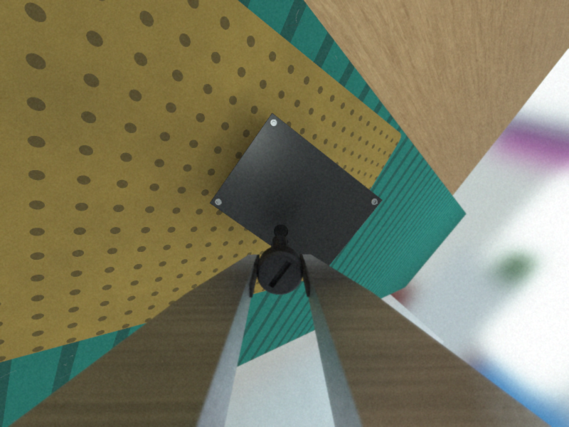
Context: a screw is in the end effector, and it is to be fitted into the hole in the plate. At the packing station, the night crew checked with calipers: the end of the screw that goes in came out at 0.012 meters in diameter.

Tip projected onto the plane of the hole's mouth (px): (279, 231)
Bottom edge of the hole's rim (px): (280, 238)
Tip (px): (279, 242)
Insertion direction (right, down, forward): [-0.02, -0.17, 0.98]
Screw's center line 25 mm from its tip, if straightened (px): (279, 255)
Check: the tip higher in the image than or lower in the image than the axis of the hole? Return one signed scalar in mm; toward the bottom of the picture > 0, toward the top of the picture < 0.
-0.2
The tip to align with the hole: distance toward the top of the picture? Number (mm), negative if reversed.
-0.2
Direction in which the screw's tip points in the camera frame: [-0.02, -0.17, 0.98]
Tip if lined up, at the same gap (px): (281, 242)
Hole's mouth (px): (280, 231)
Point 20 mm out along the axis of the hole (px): (281, 238)
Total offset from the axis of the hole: 1.0 mm
